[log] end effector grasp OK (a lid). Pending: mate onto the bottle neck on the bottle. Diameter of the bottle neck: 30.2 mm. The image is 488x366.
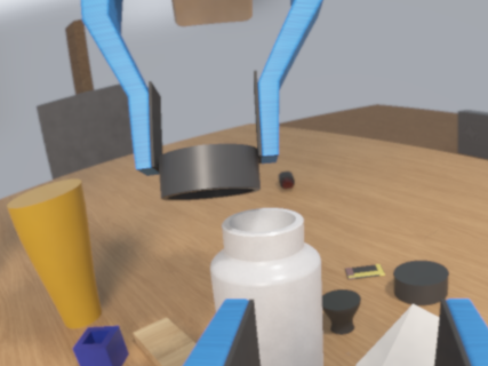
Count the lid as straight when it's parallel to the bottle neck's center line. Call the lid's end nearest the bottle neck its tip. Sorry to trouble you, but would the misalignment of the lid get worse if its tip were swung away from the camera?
No
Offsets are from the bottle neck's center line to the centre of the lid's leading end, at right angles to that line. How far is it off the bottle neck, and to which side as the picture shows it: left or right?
17.8 mm to the left
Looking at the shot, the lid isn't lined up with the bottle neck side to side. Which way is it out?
Left
